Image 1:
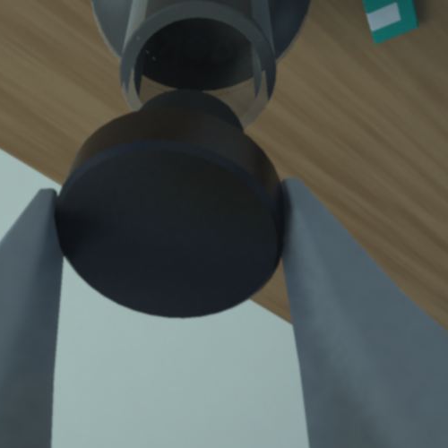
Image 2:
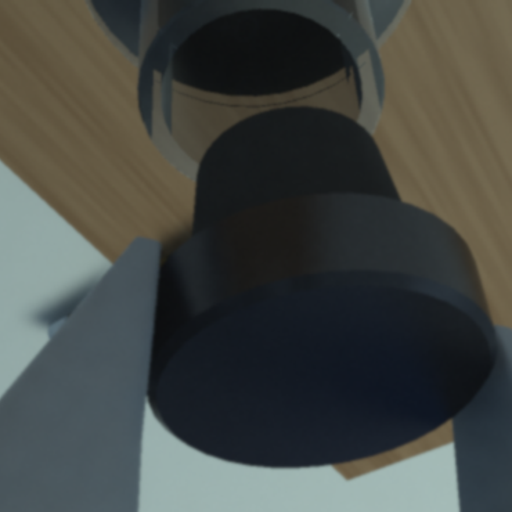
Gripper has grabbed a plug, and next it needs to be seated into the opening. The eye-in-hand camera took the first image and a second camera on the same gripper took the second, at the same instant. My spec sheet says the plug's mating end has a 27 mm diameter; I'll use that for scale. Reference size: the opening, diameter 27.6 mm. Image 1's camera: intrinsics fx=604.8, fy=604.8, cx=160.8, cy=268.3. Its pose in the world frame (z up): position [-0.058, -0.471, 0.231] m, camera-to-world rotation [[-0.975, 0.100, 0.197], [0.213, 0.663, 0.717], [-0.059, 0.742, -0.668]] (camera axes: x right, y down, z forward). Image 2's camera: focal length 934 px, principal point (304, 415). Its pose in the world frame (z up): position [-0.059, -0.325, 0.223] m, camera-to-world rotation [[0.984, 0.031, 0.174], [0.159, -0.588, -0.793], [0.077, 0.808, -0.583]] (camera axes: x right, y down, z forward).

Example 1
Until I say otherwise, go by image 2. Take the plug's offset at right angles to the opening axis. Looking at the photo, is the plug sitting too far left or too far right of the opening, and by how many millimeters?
Too far right, 2.6 mm
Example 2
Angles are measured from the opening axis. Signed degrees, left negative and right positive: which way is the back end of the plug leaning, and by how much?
+3°
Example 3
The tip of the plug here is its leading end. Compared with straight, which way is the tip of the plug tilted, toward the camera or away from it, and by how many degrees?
Toward the camera, 6°
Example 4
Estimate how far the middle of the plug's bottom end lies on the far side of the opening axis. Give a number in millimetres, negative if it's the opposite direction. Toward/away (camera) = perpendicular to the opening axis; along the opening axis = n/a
-2.0
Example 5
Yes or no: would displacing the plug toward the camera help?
No
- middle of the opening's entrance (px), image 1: (197, 79)
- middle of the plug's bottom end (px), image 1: (186, 142)
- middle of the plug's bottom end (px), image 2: (289, 180)
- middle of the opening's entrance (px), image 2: (262, 103)
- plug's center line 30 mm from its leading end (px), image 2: (323, 384)
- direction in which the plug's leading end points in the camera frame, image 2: [-0.13, -0.86, 0.50]
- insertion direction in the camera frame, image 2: [-0.08, -0.81, 0.58]
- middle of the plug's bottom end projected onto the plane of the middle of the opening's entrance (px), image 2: (280, 88)
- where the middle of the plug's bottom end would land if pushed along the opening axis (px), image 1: (189, 91)
